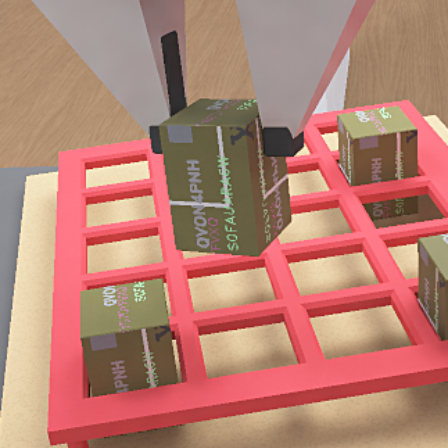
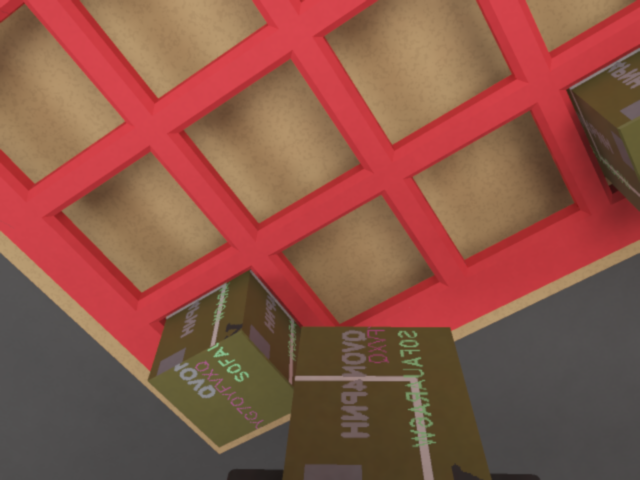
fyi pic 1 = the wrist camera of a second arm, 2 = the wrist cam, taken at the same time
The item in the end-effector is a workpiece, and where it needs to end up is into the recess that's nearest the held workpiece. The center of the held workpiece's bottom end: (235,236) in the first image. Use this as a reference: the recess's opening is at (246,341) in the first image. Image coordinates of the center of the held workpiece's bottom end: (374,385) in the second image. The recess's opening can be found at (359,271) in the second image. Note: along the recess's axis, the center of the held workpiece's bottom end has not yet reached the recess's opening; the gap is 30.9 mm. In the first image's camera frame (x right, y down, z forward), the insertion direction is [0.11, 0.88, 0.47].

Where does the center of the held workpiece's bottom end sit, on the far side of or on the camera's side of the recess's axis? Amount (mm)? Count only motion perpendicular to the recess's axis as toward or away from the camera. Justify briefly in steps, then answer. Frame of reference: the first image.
The first image: leading end at (235,236), recess at (246,341)
The second image: leading end at (374,385), recess at (359,271)
Let g be the gap along the axis, d the offset away from the first image's camera, and s the offset to the right in the first image
s ≈ -0.1 mm
In the first image it looks 25.2 mm out along the axis: 0.81 g + 0.58 d = 25.2
In the second image it looks 17.3 mm out along the axis: 0.56 g - 0.78 d - 0.28 s = 17.3
Solving: g = 31.0 mm, d = 0.1 mm
=> 0.1 mm to the far side
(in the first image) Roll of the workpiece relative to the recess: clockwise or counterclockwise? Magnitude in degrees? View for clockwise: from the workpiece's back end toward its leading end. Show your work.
Across its leading end, its midline runs from (195,233) to (276,239)
Matched to the recess, that would run from (191,242) to (278,229)
So it's rolled about 31° clockwise
=> 31 degrees clockwise
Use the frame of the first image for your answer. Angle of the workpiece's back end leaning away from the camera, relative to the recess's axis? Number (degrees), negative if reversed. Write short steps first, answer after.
Leading end at (235,236)
30 mm back along its center line: (221,116)
If it were straight, that would be at (222,121)
The difference has a component of 6.0 px away from the camera
At about 1.67 px/mm, that's 6.0 / 1.67 = 3.6 mm
Its back end leans asin(3.6 / 30) = 7° that way, so its leading end points towards the camera
=> 7
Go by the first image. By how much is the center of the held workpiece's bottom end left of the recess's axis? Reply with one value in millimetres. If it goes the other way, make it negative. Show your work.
Leading end at (235,236), recess at (246,341)
Gap along the axis ≈ 30.9 mm
Pushed straight in, it lands at (246,340)
Its miss has a component of 0.2 px left
Scale that way ≈ 3.91 px/mm
Offset = 0.2 / 3.91 = 0.1 mm
=> 0.1
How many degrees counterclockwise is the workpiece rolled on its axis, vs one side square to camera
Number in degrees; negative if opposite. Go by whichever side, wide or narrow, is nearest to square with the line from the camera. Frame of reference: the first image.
-26
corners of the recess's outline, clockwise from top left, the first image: (196,322), (282,309), (300,360), (207,375)
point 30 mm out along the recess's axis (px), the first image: (235,239)
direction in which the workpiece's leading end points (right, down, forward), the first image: [0.12, 0.93, 0.36]
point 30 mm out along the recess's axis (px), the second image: (374,381)
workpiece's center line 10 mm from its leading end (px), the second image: (377,431)
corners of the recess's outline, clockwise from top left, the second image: (276,257), (382,197), (440,285), (340,336)
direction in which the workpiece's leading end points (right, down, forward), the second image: [0.04, -0.42, 0.91]
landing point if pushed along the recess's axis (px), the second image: (359,271)
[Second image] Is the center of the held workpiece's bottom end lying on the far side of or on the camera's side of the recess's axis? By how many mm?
0.0 mm
